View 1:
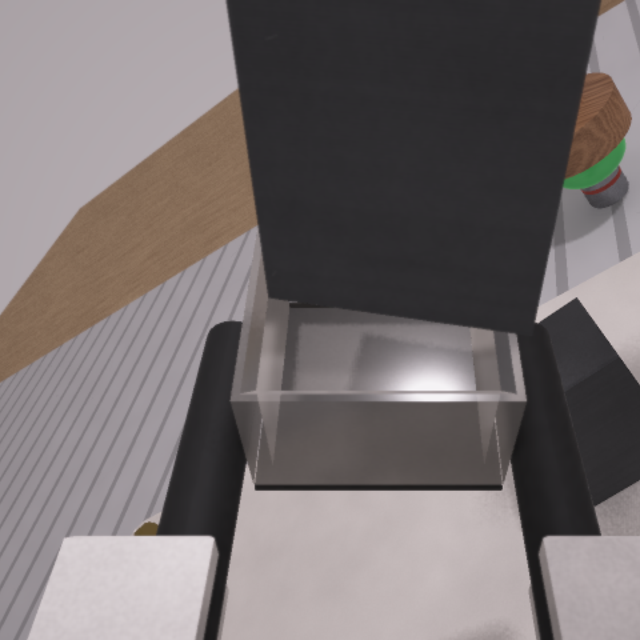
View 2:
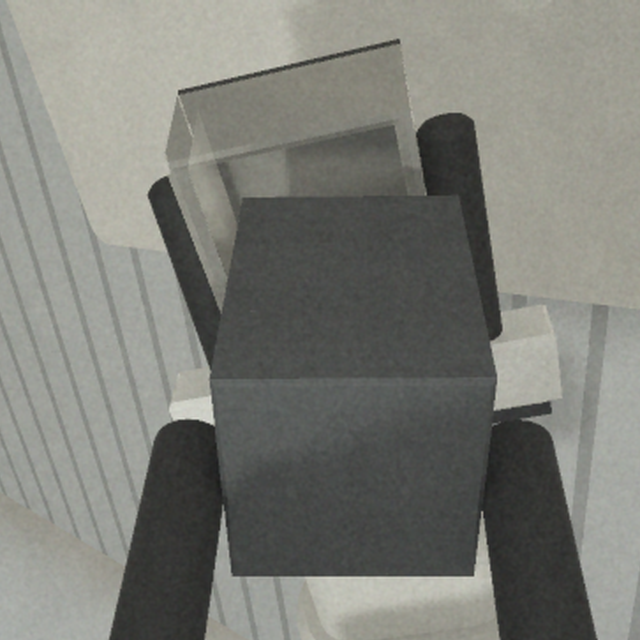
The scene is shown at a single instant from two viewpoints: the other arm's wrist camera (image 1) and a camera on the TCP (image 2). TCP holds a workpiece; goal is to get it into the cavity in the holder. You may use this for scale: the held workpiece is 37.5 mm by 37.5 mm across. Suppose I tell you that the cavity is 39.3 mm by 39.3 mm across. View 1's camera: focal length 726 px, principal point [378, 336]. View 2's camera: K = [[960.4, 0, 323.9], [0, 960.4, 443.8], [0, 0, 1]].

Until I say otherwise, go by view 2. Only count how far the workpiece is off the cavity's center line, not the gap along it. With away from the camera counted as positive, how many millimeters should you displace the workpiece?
-0.9 mm
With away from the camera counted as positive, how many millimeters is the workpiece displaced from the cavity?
0.9 mm
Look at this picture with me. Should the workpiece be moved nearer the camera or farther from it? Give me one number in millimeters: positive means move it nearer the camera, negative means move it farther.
+0.9 mm
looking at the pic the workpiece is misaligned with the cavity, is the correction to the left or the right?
to the left
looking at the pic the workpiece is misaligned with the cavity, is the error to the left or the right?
to the right
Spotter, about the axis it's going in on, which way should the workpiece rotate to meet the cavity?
Counterclockwise
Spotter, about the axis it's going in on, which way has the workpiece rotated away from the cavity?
Clockwise
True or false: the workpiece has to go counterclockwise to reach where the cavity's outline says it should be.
True.
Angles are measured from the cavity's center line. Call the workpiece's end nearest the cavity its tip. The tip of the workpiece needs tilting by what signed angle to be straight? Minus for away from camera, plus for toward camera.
+6°
